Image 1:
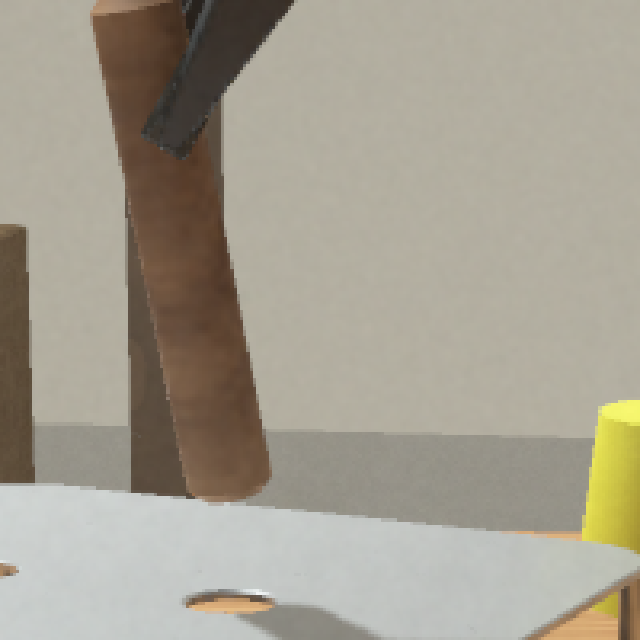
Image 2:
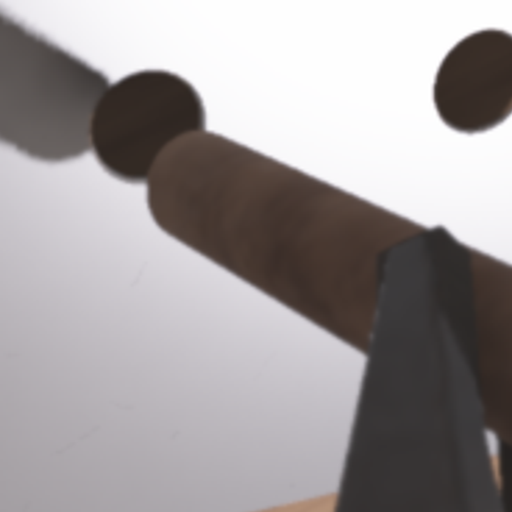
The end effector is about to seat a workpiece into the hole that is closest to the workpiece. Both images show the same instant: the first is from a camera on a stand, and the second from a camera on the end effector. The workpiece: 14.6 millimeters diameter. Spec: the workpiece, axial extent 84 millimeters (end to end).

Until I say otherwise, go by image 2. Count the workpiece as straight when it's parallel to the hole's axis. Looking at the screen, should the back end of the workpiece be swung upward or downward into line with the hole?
downward

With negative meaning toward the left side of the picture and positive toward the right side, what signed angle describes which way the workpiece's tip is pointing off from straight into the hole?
-7°

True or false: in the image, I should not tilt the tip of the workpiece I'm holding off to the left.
True
